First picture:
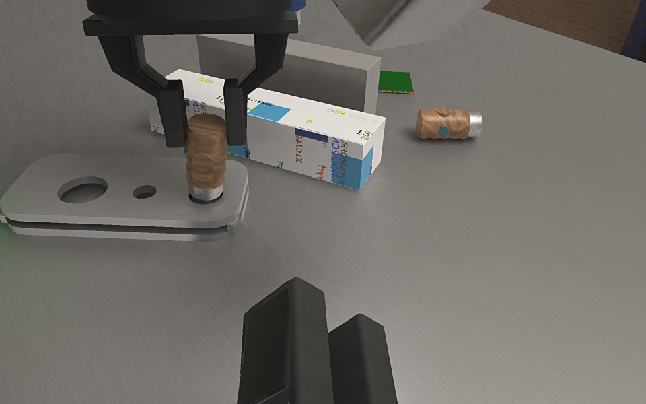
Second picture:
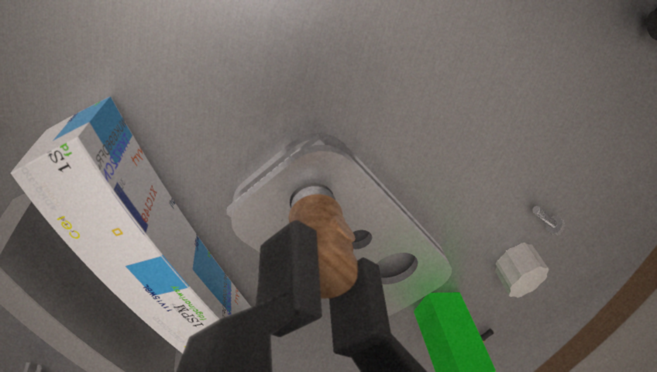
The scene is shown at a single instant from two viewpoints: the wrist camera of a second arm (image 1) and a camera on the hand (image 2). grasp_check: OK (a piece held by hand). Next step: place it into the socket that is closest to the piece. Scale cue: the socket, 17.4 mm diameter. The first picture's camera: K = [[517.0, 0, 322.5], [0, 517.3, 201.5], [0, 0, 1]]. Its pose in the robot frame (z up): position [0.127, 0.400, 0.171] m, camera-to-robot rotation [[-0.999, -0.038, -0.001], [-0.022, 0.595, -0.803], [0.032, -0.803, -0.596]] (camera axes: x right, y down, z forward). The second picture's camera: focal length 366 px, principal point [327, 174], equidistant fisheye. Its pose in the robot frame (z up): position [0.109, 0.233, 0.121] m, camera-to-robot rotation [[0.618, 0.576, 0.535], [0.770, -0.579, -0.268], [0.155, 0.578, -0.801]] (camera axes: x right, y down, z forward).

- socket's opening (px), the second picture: [311, 201]
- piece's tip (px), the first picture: [205, 189]
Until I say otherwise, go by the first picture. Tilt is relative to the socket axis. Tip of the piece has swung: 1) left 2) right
1
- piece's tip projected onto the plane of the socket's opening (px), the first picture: [206, 195]
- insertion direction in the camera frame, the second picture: [-0.16, -0.58, 0.80]
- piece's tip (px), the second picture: [313, 205]
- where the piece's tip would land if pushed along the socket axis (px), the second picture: [312, 199]
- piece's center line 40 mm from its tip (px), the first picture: [207, 124]
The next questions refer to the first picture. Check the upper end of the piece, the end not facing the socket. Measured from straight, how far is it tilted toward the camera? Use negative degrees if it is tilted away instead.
6.2°
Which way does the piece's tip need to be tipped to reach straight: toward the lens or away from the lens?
Toward the lens, by 6.2°.
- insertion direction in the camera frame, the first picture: [-0.03, 0.80, 0.60]
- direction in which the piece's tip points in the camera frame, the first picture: [-0.17, 0.74, 0.65]
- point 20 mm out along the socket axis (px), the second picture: [319, 237]
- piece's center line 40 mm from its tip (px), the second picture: [326, 276]
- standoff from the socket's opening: 3.2 mm
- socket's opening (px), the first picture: [205, 194]
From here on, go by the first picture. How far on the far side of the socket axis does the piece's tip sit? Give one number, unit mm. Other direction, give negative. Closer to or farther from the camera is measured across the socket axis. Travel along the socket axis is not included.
-0.7
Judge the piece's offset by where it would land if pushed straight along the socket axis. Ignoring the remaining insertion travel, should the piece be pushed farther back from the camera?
Yes.
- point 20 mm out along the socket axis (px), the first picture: [201, 161]
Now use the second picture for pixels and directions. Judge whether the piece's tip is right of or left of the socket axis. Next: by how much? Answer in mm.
right, 0.4 mm
